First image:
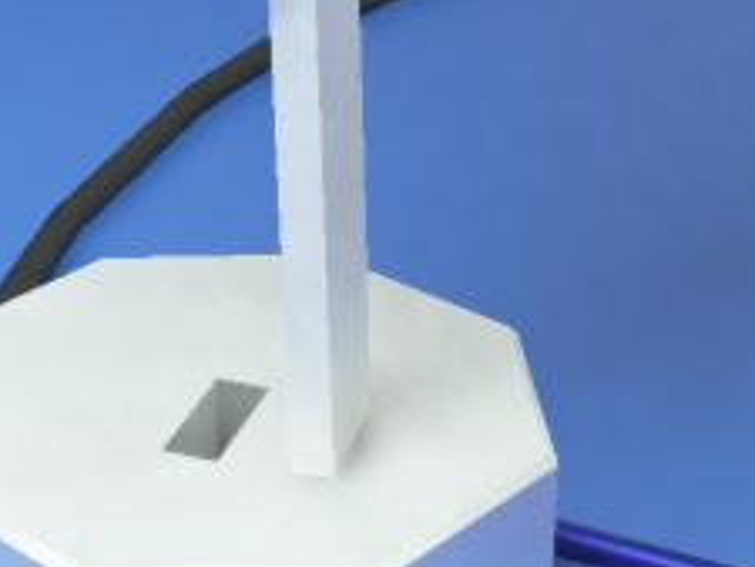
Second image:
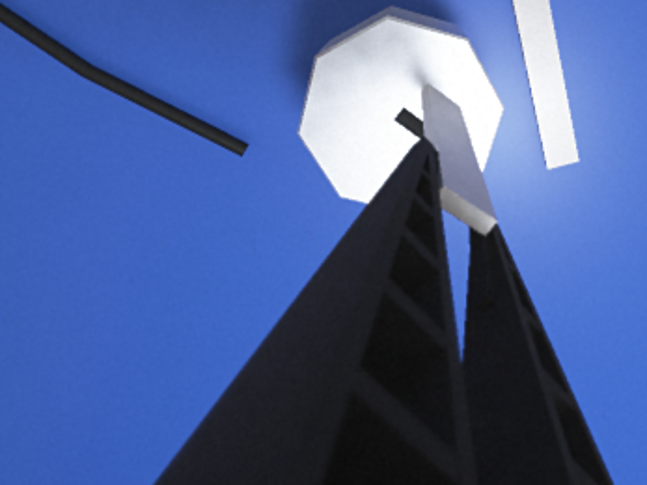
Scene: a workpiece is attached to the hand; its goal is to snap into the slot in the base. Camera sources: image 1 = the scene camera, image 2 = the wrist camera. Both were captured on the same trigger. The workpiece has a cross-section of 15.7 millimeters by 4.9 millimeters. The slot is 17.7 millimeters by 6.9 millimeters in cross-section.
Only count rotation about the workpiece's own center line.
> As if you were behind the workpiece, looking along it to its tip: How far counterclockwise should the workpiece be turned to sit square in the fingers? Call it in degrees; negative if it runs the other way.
-14

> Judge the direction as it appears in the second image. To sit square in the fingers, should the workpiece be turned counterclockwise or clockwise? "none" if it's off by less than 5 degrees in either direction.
clockwise

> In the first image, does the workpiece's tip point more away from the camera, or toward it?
away

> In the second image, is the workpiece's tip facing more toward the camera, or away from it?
away
